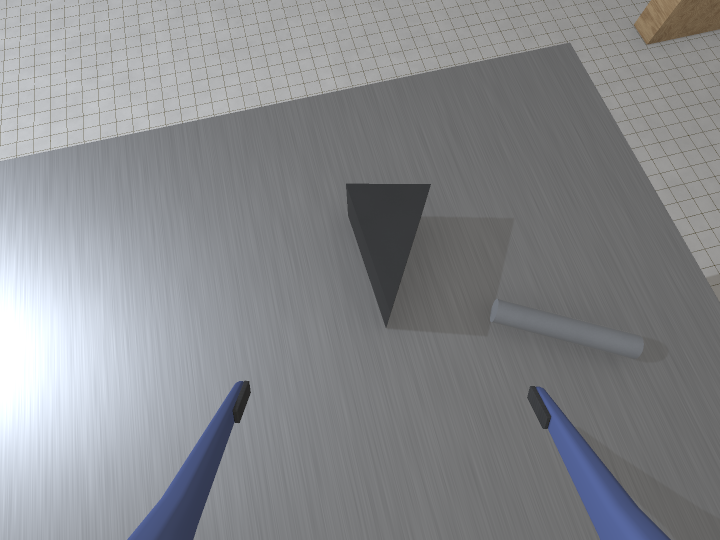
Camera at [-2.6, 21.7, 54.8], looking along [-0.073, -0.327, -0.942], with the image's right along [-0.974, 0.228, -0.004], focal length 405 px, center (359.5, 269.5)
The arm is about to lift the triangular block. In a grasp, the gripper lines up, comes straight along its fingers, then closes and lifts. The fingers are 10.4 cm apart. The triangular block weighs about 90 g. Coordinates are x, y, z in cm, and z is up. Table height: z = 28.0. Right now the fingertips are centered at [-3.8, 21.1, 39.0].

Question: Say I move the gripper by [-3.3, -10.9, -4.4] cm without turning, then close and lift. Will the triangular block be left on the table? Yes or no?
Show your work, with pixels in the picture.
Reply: Open fingertips: [300, 184] and [482, 187]
Their height above the table: 6.6 cm
Way in: clear.
Between the pads: nothing. They close 2.8 cm to the side of it.
Answer: Yes
